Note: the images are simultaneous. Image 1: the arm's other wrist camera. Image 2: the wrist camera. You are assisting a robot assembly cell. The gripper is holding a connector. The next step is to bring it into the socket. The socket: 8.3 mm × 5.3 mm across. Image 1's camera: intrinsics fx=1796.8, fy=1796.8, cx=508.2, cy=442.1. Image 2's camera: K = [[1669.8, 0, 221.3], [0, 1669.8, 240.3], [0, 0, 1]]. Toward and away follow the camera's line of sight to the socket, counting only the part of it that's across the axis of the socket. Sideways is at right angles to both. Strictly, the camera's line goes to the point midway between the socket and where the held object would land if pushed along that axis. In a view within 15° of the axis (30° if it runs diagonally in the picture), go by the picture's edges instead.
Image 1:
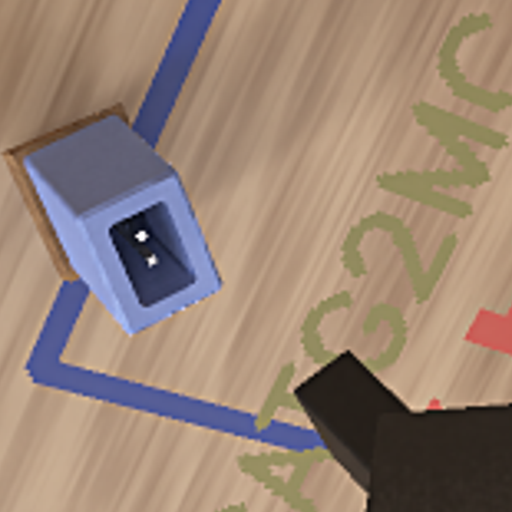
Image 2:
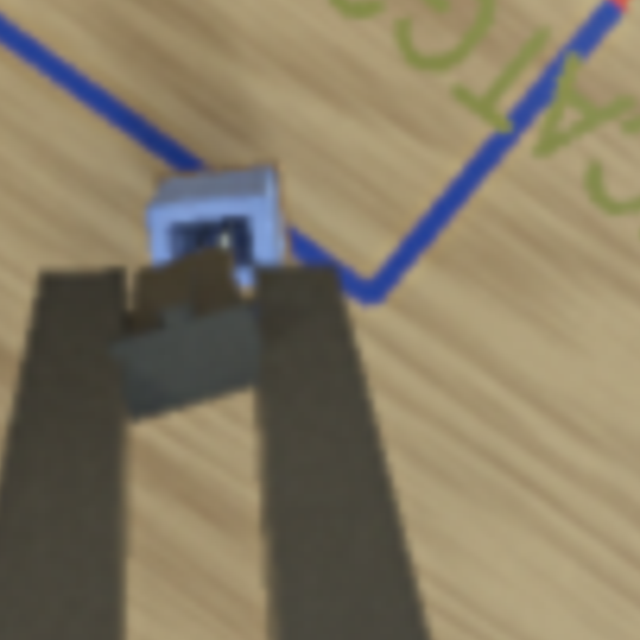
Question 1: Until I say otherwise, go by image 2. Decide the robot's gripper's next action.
Tilt the connector's back end 6° left and 3° down in the image, pivoting on its leading end. Twist it 9° clockwise, as seen from its back end. Move the connector 0.8 mm left and 3.2 mm down in the image. Then guide it straight in.
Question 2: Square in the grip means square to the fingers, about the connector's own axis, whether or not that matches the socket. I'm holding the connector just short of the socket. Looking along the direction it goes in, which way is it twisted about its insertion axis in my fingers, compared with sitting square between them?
Counterclockwise
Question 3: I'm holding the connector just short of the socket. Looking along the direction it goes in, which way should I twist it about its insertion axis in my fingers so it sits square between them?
Clockwise
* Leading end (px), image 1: (339, 402)
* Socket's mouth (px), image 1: (153, 255)
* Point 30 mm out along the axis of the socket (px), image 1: (304, 417)
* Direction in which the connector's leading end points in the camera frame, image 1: [-0.55, -0.52, 0.65]
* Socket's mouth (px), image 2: (210, 245)
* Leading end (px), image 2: (189, 284)
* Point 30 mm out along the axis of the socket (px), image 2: (177, 326)
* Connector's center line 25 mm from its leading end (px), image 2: (190, 356)
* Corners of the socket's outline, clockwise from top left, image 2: (165, 223), (249, 213), (256, 266), (172, 276)
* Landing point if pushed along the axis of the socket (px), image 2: (219, 213)
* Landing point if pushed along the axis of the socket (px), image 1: (191, 251)
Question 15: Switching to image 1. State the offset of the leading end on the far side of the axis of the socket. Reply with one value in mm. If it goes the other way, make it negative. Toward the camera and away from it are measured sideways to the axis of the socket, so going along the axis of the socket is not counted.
2.1
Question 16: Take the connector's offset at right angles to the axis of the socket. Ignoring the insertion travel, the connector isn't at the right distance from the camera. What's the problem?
It's too far from the camera.
